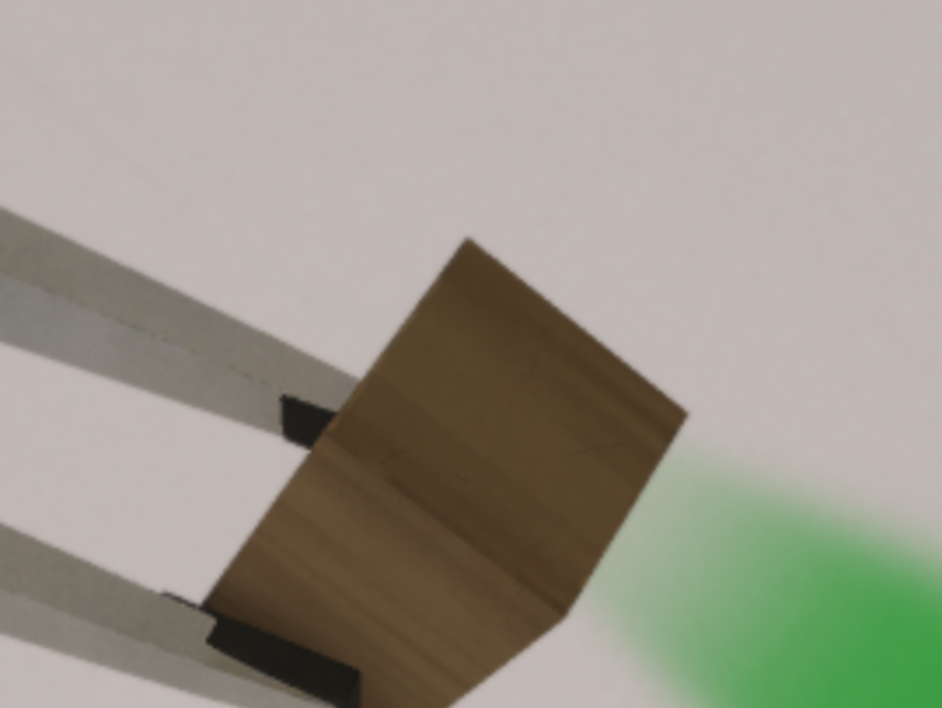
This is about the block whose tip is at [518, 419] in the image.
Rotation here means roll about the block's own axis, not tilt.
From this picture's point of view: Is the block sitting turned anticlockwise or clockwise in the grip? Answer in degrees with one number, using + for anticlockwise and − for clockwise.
-5

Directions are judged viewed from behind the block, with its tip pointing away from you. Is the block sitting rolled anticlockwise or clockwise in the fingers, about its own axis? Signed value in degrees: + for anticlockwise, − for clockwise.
5

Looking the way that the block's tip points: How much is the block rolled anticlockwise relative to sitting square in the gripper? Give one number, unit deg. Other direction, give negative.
5
